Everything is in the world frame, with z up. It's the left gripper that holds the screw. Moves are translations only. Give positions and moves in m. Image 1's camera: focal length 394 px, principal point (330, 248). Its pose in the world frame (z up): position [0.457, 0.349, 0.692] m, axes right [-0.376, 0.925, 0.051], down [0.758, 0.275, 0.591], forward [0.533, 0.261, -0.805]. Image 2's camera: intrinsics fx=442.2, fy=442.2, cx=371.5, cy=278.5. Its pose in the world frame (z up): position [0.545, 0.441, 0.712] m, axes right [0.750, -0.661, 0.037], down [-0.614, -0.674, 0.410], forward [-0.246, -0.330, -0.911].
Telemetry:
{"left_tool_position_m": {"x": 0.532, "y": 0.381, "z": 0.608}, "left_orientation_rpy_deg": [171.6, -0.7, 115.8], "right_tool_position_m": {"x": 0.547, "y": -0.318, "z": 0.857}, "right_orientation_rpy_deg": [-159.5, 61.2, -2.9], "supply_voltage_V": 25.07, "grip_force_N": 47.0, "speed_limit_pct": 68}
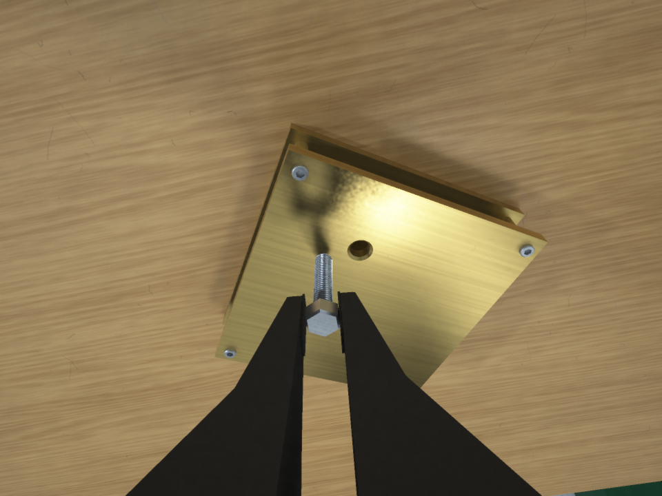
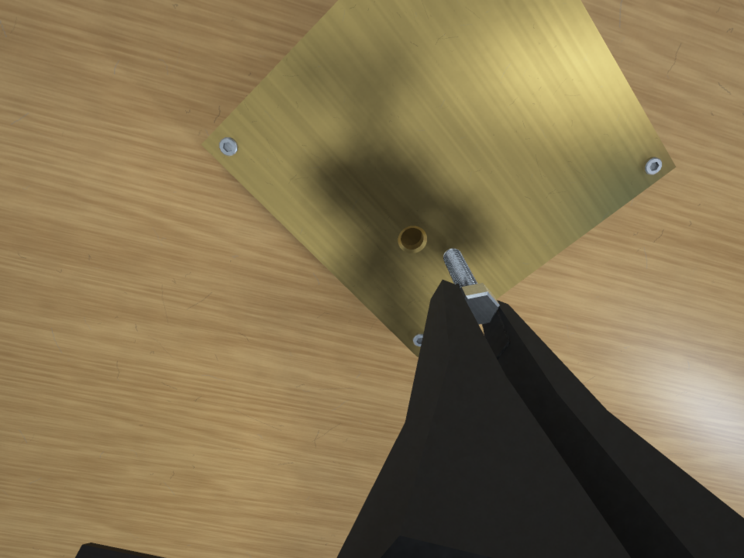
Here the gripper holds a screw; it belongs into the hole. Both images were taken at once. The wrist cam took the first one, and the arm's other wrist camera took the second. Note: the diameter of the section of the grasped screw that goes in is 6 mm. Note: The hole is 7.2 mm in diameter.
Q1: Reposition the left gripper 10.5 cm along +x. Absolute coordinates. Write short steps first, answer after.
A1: Now at {"x": 0.532, "y": 0.381, "z": 0.608}
Move by {"x": 0.105, "y": 0.000, "z": 0.000}
x: 0.532 + 0.105 = 0.637
y: 0.381 + 0.000 = 0.381
z: 0.608 + 0.000 = 0.608
Answer: {"x": 0.637, "y": 0.381, "z": 0.608}
